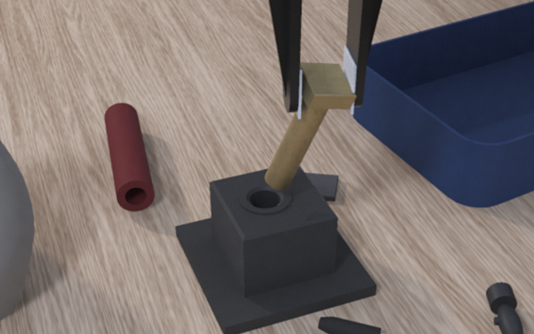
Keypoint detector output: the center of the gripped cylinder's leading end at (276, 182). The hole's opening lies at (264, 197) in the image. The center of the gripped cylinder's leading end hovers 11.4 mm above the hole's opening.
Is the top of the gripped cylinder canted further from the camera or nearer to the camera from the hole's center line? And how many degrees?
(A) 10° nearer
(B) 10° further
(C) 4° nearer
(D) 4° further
A
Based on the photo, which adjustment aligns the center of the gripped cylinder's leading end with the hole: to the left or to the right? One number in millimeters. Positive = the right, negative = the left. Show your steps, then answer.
Bottom at (276, 182), hole at (264, 197)
Gap along the axis ≈ 11.4 mm
Pushed straight in, it lands at (276, 199)
Its miss has a component of 11.1 px to the right
Scale that way ≈ 1.79 px/mm
Offset = 11.1 / 1.79 = 6.2 mm
Final answer: -6.2
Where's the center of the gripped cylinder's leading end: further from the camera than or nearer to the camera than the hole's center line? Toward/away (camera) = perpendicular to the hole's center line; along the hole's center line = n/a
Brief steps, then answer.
Bottom at (276, 182), hole at (264, 197)
Gap along the axis ≈ 11.4 mm
Pushed straight in, it lands at (276, 199)
Its miss has a component of 2.5 px nearer to the camera
Scale that way ≈ 1.08 px/mm
Offset = 2.5 / 1.08 = 2.3 mm
Final answer: nearer
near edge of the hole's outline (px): (264, 206)
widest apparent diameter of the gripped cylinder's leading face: 19 px
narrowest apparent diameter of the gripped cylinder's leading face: 13 px
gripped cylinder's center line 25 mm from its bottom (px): (291, 151)
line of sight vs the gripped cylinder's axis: 47°
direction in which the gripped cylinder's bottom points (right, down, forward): [-0.33, 0.64, 0.69]
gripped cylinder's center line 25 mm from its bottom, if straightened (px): (276, 144)
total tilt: 21°
